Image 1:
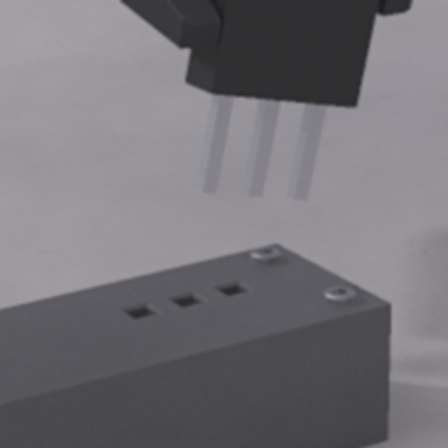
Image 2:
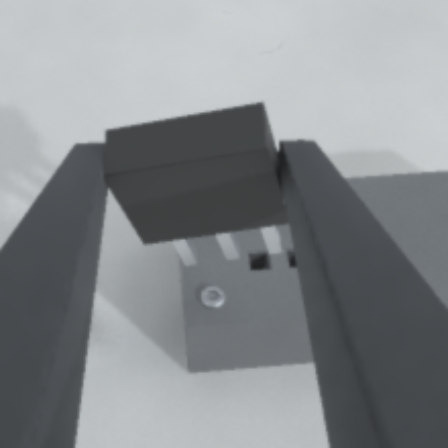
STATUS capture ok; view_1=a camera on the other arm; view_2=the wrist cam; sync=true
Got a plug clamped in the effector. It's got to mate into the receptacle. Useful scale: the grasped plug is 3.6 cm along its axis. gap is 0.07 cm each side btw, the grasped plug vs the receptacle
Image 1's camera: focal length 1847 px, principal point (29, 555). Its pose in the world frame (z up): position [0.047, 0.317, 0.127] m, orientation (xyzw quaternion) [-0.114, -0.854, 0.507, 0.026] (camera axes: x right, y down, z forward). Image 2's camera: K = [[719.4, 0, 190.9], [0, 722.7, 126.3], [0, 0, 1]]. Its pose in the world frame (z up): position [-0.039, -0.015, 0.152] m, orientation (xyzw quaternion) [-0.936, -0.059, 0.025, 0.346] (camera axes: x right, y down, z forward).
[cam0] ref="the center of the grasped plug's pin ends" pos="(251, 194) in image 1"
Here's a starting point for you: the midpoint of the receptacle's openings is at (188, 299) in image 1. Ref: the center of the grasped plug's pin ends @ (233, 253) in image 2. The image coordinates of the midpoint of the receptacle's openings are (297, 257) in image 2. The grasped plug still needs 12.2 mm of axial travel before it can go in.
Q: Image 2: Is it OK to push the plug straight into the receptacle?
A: No. Tilt the plug's upper end 13° to the right and 5° away from the viewer, pivoting on its lower end. Roll it 4° anticlockwise, as seen from its upper end. Move the plug 12.5 mm to the right and 8.8 mm away from the viewer. Then guide it straight in.
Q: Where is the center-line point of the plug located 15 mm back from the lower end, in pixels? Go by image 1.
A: (270, 96)
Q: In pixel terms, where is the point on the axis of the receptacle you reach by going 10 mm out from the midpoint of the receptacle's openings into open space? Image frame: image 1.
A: (186, 236)
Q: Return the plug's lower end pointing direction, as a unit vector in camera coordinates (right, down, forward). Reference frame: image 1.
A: [-0.15, 0.92, 0.37]
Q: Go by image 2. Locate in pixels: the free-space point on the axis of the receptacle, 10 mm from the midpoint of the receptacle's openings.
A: (303, 230)
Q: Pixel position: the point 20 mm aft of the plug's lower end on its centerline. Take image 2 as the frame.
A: (208, 196)
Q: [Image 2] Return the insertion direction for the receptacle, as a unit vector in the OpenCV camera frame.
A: [0.01, 0.65, 0.76]
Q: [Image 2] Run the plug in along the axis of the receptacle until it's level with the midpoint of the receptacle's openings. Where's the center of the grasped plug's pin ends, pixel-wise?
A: (230, 285)
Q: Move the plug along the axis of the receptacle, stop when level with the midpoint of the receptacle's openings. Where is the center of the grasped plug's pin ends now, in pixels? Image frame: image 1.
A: (252, 269)
